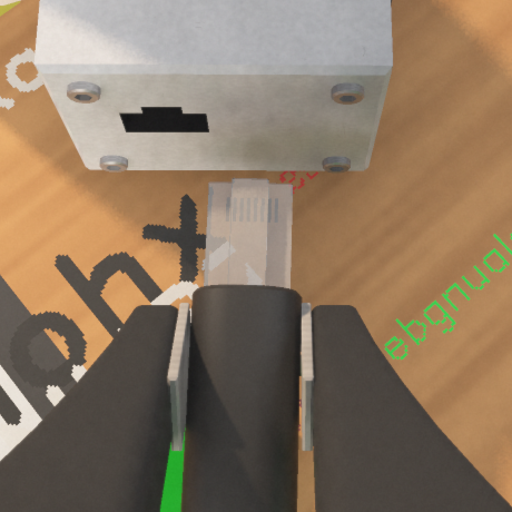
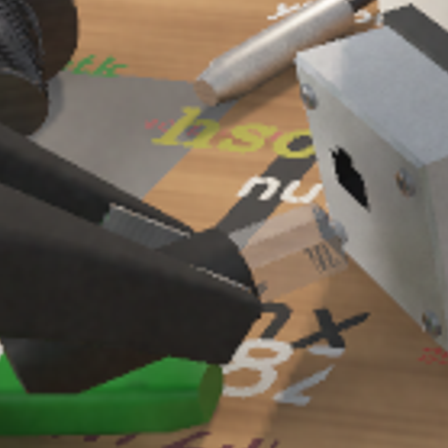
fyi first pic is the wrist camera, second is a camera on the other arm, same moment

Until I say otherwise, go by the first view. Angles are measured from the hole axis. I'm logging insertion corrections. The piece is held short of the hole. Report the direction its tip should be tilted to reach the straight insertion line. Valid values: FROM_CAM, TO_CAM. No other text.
FROM_CAM
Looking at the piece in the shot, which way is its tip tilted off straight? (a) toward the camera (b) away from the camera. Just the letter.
a
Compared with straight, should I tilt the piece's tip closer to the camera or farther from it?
Farther from the camera.
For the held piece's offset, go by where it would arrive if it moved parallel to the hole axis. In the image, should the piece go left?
Yes
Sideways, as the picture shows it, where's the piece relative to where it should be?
Too far right
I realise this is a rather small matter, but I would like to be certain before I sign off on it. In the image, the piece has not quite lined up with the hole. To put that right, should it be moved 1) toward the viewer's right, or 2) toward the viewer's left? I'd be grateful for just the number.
2
